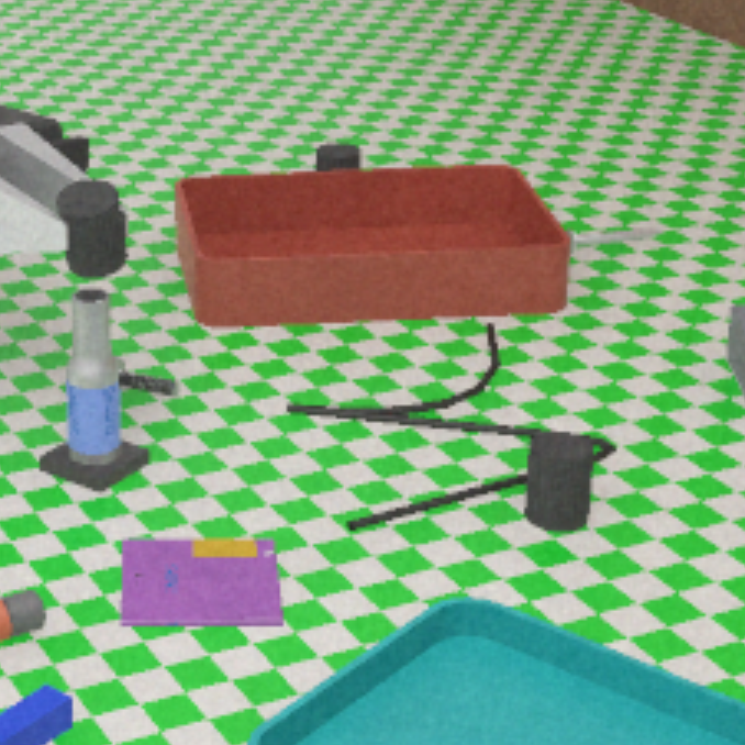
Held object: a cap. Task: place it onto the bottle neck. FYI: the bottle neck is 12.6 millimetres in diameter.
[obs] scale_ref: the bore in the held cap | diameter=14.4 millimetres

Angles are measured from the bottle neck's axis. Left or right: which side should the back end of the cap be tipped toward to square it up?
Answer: Right
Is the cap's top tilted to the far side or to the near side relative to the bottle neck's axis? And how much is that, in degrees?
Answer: Near side, 16°
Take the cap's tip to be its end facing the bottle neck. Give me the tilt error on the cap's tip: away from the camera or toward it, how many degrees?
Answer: Away from the camera, 16°
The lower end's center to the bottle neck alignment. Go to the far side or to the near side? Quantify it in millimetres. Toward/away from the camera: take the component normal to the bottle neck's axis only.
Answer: Hard to tell from this view: probably between 6 mm to the near side and 6 mm to the far side. I'd look again from closer, or from another side.
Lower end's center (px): x=97, y=259
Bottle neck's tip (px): x=90, y=295
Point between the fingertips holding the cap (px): x=97, y=230
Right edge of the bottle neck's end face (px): x=110, y=294
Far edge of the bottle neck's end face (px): x=90, y=287
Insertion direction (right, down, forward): [0.03, 0.93, 0.37]
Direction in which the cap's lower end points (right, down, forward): [0.14, 0.78, 0.61]
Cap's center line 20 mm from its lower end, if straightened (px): x=96, y=200
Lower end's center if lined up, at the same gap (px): x=89, y=259
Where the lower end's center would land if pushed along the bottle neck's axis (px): x=98, y=295
